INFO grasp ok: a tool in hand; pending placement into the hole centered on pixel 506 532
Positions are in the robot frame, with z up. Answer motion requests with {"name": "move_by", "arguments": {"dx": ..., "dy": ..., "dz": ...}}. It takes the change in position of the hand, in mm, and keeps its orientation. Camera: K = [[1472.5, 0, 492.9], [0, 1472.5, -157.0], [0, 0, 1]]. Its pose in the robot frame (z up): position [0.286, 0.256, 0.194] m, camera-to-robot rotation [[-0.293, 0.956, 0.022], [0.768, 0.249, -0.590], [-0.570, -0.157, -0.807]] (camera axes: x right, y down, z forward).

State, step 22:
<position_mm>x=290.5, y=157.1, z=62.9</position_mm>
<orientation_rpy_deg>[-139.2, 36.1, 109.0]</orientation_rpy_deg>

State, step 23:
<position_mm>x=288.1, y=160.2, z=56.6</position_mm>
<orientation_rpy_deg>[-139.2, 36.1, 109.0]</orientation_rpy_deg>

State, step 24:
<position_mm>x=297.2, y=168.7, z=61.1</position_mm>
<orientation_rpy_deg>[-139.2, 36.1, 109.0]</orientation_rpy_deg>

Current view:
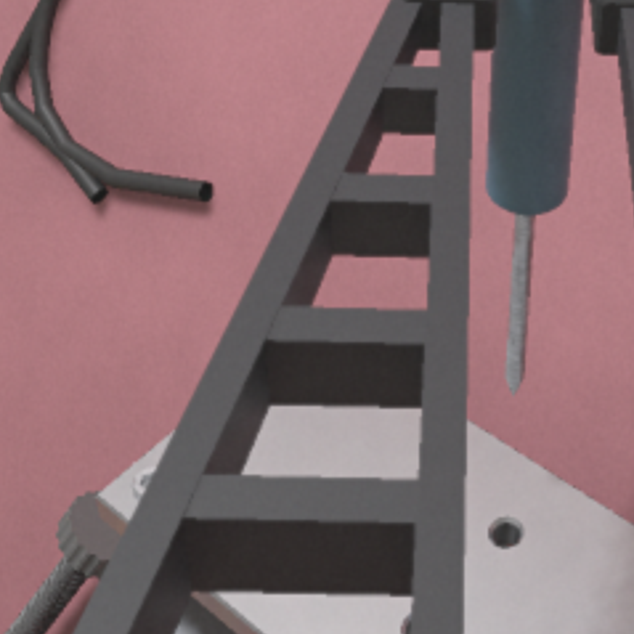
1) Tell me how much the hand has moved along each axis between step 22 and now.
x=6.7, y=11.6, z=-1.8

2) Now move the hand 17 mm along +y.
{"name": "move_by", "arguments": {"dx": 0.0, "dy": 17.0, "dz": 0.0}}

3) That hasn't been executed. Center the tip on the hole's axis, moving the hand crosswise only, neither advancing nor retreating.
{"name": "move_by", "arguments": {"dx": 4.4, "dy": 4.1, "dz": 6.7}}
